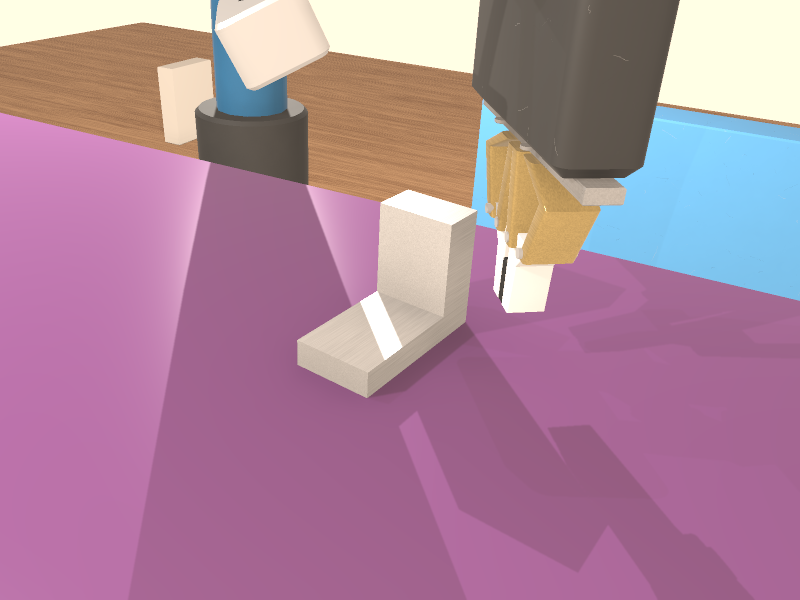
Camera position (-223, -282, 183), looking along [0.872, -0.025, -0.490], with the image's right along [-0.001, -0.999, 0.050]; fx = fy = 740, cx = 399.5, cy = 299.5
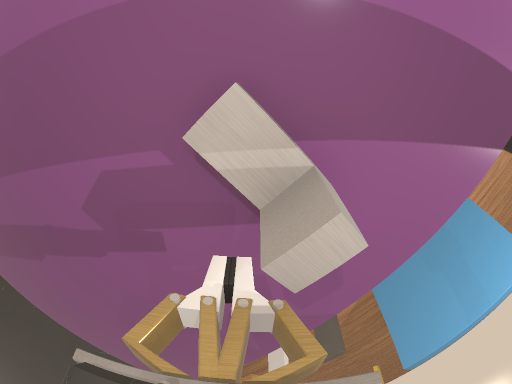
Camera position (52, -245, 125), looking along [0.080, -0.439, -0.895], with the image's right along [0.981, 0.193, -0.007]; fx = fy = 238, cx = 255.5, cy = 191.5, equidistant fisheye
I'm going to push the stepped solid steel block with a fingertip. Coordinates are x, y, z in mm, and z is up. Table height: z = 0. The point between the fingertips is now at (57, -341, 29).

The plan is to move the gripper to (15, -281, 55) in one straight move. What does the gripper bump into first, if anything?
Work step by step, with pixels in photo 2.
Path of the gripper's tip: (232, 267) to (131, 174)
Height above the table: 29 mm to 55 mm
Nothing is in the way.
Answer: Nothing

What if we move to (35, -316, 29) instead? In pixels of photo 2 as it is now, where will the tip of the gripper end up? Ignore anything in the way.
(195, 224)

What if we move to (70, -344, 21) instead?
(253, 266)

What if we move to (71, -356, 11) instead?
(253, 267)
